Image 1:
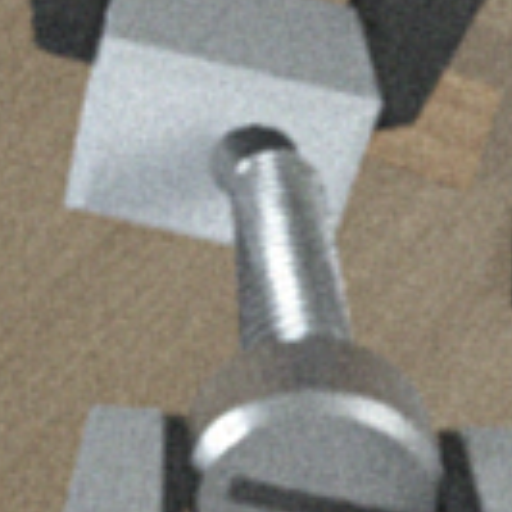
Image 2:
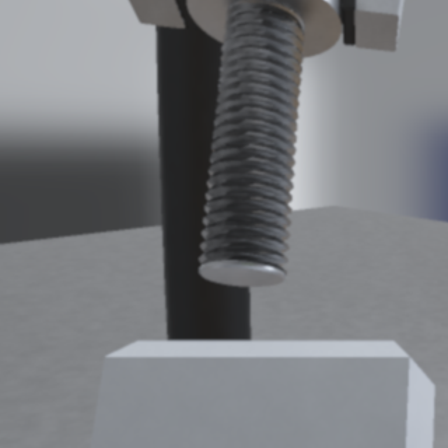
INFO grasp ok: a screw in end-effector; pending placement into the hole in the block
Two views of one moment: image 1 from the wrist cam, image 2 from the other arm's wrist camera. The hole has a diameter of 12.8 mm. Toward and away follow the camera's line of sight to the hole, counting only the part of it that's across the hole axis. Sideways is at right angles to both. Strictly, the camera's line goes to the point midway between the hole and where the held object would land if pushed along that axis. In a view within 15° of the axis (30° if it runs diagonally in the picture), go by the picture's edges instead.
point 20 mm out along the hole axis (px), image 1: [262, 257]
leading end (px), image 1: [277, 187]
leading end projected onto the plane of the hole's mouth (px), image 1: [273, 144]
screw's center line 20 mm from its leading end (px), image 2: [255, 147]
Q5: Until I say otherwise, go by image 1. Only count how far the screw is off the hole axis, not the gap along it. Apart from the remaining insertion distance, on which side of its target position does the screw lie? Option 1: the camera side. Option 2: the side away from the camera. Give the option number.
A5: 1
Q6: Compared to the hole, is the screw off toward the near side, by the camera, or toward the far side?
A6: Toward the near side, 3 mm.
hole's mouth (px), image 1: [256, 164]
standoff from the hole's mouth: 10 mm
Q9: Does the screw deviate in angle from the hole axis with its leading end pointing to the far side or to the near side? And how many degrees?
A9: far side, 1 degree
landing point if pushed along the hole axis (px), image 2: [235, 349]
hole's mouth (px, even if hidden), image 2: [254, 354]
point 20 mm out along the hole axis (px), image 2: [268, 222]
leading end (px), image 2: [243, 277]
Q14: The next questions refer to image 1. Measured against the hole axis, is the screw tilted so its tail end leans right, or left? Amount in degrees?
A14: right, 1 degree
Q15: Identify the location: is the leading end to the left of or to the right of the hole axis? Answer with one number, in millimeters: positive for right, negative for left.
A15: 3
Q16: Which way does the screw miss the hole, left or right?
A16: right
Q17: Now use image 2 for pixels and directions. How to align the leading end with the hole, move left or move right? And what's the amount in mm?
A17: right, 3 mm
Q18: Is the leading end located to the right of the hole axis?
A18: no
